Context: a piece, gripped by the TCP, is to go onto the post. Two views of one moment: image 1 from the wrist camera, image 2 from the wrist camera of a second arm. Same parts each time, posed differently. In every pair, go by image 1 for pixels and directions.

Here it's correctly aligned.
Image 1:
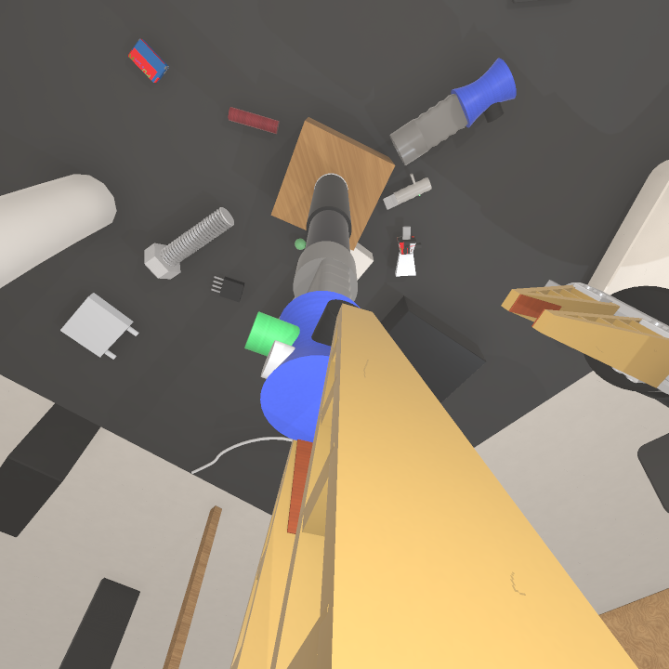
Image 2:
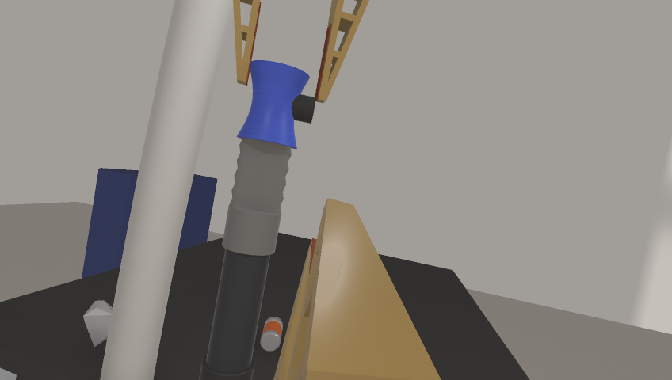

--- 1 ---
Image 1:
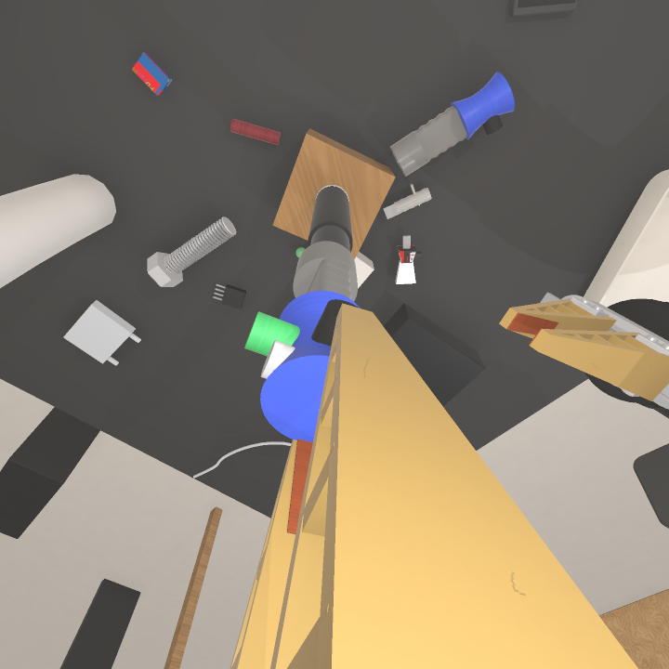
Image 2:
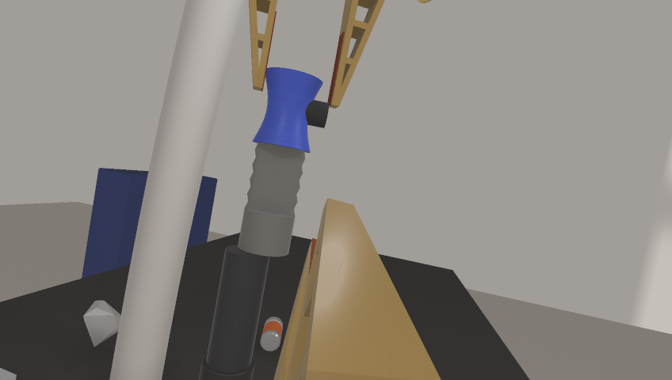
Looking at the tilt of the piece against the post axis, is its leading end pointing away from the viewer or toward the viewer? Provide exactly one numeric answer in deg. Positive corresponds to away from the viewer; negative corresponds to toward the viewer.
0.0

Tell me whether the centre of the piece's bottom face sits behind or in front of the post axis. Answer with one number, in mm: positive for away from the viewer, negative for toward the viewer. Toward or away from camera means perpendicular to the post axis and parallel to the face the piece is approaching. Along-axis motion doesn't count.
-8.7

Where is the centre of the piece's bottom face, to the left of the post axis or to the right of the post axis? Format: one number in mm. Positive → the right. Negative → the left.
-1.3
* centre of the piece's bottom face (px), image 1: (326, 269)
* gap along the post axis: 0.8 mm

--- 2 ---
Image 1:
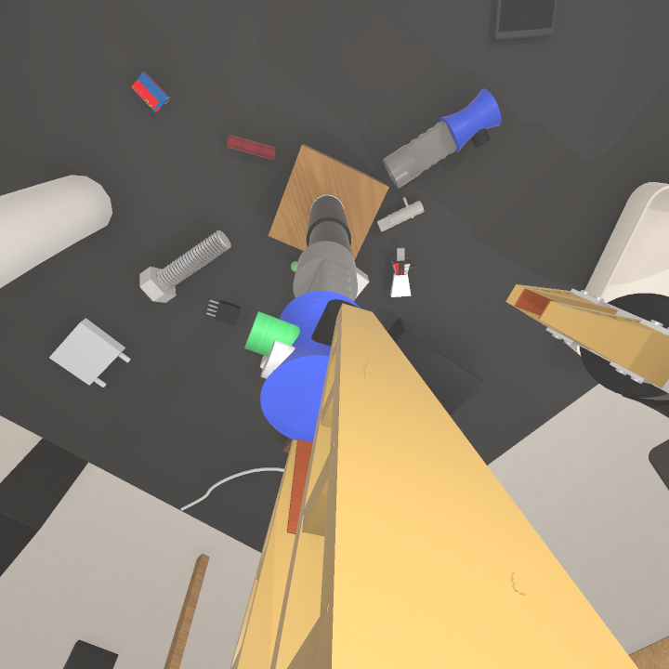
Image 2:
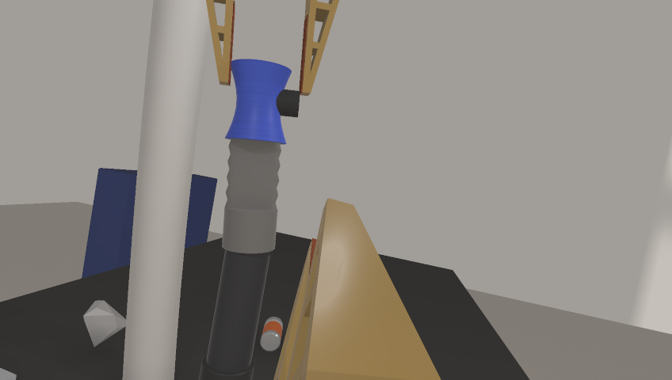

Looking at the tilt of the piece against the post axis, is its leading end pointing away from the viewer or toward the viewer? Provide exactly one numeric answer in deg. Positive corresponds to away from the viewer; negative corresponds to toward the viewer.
-5.5

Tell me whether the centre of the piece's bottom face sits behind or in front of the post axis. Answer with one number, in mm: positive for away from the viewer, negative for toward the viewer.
-0.8

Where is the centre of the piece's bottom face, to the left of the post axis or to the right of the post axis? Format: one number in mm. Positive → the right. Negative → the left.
-1.8
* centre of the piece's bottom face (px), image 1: (326, 269)
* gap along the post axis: 1.5 mm

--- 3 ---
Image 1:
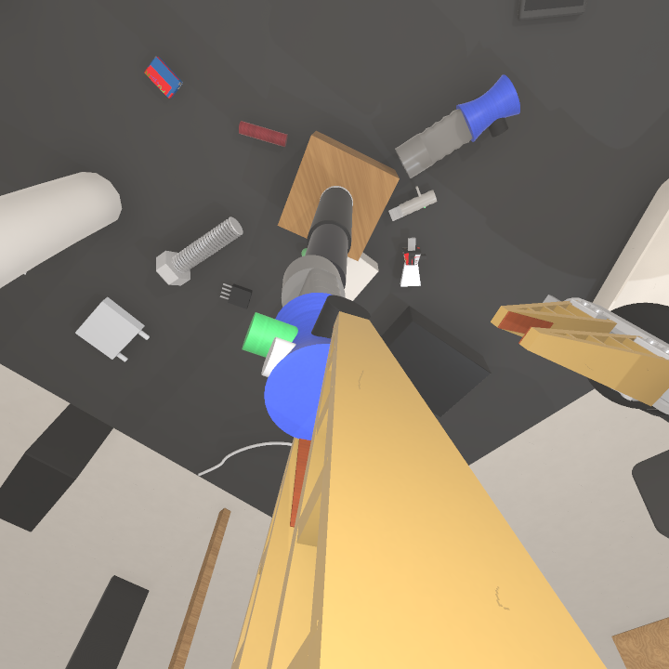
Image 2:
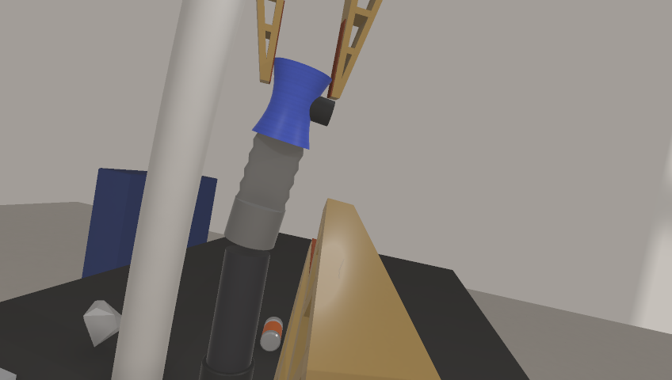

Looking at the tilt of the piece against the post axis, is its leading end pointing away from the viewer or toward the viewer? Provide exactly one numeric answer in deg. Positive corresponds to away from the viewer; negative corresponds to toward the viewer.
6.4

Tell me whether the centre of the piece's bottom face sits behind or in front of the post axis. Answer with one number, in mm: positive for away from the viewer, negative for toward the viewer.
-0.2

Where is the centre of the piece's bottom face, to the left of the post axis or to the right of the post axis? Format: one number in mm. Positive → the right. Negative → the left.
-4.6
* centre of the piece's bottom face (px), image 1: (311, 283)
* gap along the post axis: 4.9 mm
